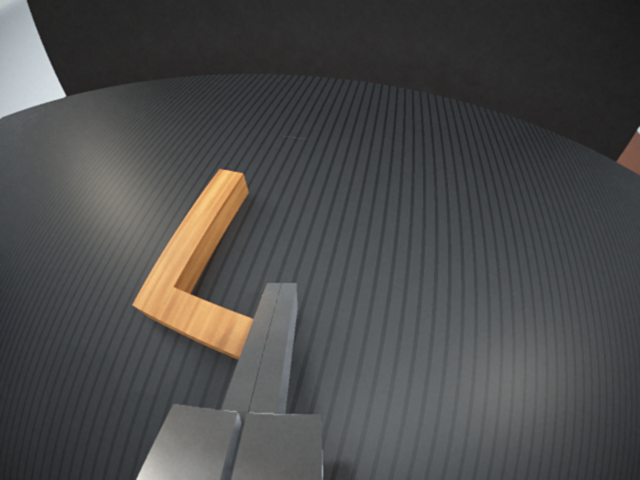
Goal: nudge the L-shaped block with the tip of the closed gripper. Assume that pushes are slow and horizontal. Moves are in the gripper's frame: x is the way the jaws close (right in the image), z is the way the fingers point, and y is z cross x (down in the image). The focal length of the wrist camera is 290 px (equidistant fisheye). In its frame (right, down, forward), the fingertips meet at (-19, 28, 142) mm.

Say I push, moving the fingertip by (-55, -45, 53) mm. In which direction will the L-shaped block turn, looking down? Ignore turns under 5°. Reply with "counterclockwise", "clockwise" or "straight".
counterclockwise

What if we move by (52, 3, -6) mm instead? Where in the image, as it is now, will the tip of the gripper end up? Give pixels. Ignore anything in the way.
(387, 303)

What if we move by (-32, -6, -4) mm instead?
(218, 287)

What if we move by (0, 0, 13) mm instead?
(285, 284)

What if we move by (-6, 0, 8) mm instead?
(272, 288)

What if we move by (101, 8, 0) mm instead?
(468, 299)
